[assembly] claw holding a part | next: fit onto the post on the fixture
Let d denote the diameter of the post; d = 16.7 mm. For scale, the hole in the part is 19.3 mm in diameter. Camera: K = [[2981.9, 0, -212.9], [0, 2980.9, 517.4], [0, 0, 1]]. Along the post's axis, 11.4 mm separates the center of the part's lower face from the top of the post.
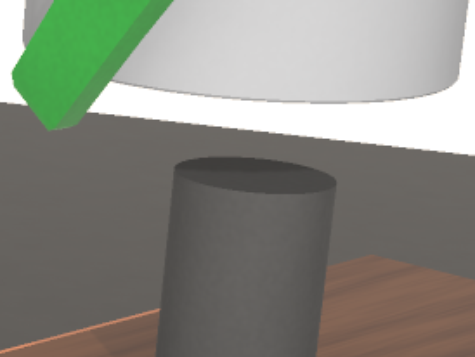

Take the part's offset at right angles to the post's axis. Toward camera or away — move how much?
2.2 mm toward the camera.

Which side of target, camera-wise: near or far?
Far.
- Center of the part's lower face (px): [238, 58]
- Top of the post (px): [255, 175]
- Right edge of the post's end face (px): [336, 182]
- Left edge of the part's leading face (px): [23, 40]
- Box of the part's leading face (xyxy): [23, 19, 457, 104]
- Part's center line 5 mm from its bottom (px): [243, 10]
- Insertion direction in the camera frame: [-0.06, 0.94, 0.33]
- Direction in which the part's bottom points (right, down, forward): [-0.06, 0.94, 0.33]
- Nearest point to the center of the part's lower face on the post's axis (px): [267, 65]
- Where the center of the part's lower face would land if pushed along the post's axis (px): [226, 167]
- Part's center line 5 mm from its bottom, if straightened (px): [243, 10]
